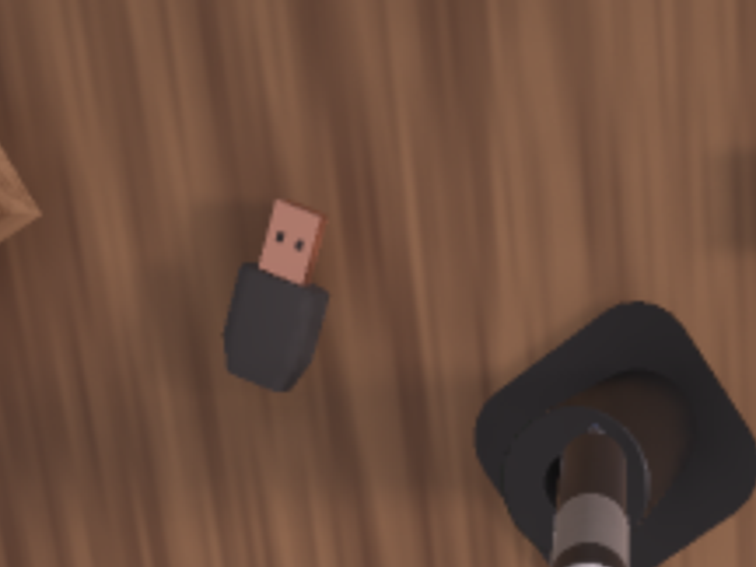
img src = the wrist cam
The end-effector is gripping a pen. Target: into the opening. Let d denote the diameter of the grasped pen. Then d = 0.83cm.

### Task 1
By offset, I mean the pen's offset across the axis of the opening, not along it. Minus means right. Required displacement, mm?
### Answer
3.9 mm

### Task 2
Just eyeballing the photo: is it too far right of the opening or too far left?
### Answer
It's too far right.

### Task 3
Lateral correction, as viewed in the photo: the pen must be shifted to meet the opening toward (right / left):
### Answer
Left

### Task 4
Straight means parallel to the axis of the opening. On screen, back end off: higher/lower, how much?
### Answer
Lower, 9°

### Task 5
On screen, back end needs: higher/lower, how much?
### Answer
Higher, 9°

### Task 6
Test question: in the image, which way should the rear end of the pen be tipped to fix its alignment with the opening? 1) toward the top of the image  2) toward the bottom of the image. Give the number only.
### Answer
1

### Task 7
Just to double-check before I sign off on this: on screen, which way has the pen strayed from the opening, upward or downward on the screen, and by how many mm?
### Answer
Upward, 8.3 mm

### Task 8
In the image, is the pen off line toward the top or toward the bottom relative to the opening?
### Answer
Toward the top

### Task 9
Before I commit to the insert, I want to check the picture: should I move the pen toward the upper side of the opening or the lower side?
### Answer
Move it toward the lower side in the picture.

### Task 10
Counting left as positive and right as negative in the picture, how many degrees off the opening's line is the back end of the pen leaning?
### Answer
-8°

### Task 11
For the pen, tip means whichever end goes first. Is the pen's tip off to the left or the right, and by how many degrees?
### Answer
The left, 8°

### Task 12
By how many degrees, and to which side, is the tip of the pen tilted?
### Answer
8° to the left
